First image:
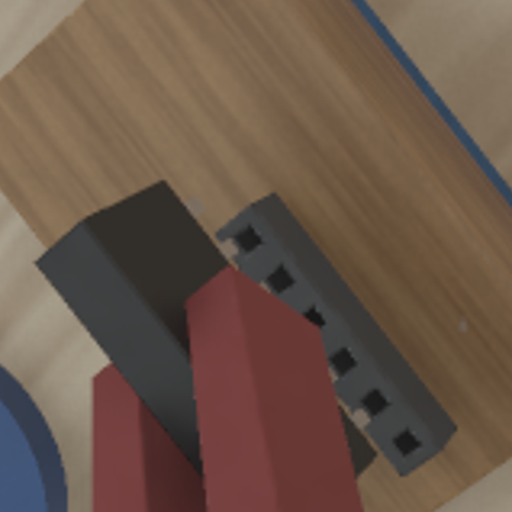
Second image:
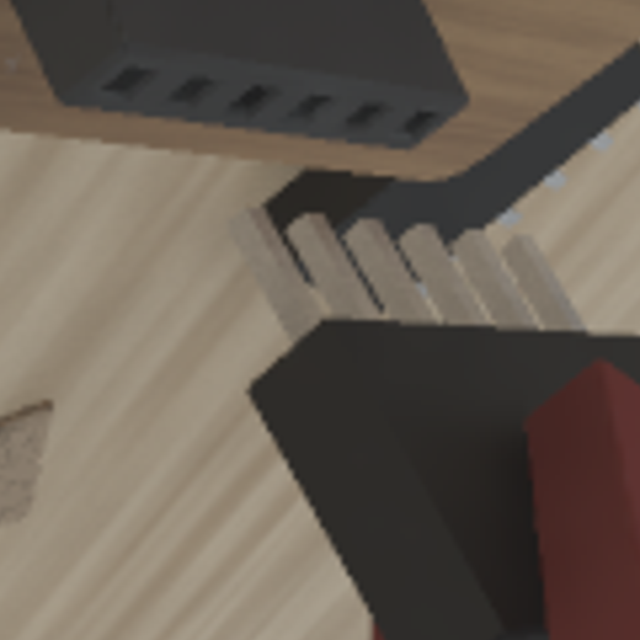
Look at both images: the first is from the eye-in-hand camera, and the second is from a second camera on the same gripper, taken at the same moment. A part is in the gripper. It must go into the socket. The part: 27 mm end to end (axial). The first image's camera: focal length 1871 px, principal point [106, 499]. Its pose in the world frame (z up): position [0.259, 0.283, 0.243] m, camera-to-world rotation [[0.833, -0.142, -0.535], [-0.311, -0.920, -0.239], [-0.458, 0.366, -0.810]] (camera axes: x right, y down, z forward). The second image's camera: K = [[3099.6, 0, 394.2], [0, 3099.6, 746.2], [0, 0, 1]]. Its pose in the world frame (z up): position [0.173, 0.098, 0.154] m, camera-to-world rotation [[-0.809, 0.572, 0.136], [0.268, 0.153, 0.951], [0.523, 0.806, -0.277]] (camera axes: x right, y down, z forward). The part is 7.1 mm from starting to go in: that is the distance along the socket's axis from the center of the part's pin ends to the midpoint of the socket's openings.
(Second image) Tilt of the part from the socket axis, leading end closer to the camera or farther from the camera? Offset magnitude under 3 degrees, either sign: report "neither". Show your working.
Leading end at [388, 230]
10 mm back along its center line: [477, 384]
If it were straight, that would be at [466, 392]
The difference has a component of 2.4 px closer to the camera
At about 5.41 px/mm, that's 2.4 / 5.41 = 0.4 mm
Its back end leans asin(0.4 / 10) = 2° that way, so its leading end points farther from the camera
Final answer: neither
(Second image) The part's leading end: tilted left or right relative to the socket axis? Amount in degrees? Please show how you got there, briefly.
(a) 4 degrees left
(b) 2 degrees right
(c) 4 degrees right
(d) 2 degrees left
Leading end at [388, 230]
10 mm back along its center line: [477, 384]
If it were straight, that would be at [466, 392]
The difference has a component of 13.0 px right
At about 18.98 px/mm, that's 13.0 / 18.98 = 0.7 mm
Its back end leans asin(0.7 / 10) = 4° that way, so its leading end points left
Final answer: a
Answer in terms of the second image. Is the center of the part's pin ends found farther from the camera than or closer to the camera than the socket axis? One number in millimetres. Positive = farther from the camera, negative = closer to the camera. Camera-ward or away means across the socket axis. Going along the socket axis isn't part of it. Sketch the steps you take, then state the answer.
The second image: leading end at [388, 230], socket at [281, 106]
The first image: leading end at [278, 313], socket at [327, 342]
Let g be the gap along the axis, d the offset away from the second image's camera, and s the offset to the right in the second image
s ≈ 2.3 mm
In the second image it looks 8.3 mm out along the axis: 0.92 g + 0.38 d = 8.3
In the first image it looks -5.1 mm across the axis (down is positive): -0.85 d - 0.53 s = -5.1
Solving: g = 7.1 mm, d = 4.6 mm
Final answer: 4.6
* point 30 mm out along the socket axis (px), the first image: [240, 415]
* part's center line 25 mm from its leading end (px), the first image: [180, 386]
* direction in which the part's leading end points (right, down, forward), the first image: [0.40, -0.33, 0.85]
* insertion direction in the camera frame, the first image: [0.35, -0.28, 0.89]
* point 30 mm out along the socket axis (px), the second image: [521, 609]
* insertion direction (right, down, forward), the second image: [-0.41, -0.89, 0.19]
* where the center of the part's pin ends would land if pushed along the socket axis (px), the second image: [333, 117]
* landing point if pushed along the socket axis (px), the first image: [297, 299]
